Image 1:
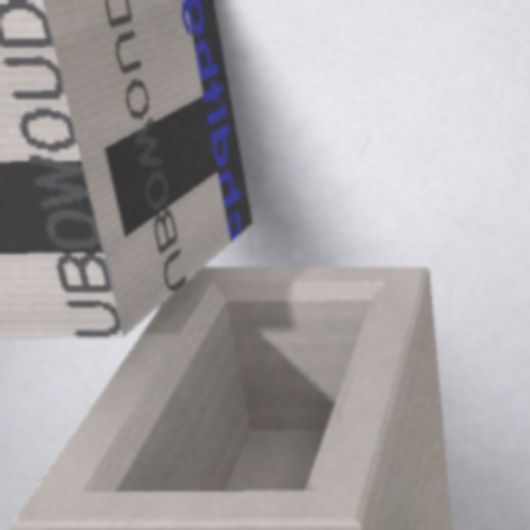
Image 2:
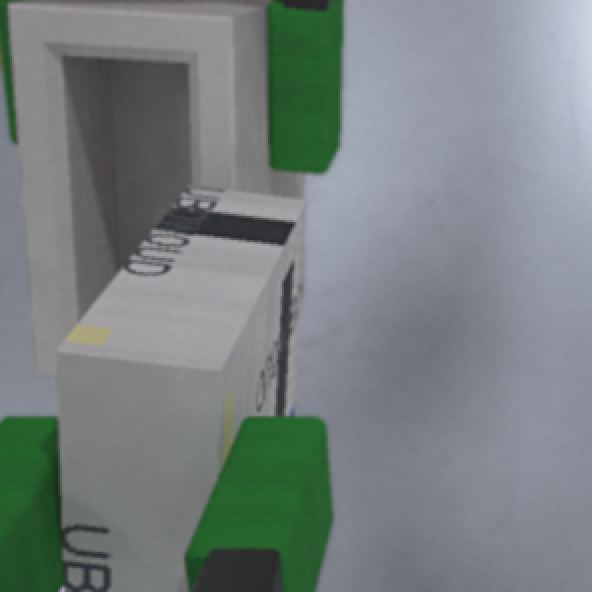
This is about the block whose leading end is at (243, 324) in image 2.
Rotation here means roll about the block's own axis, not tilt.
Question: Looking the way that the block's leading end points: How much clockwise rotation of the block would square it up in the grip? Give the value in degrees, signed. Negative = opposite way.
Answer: -8
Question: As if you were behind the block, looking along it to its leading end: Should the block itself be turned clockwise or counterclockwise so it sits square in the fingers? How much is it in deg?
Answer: 8° counterclockwise
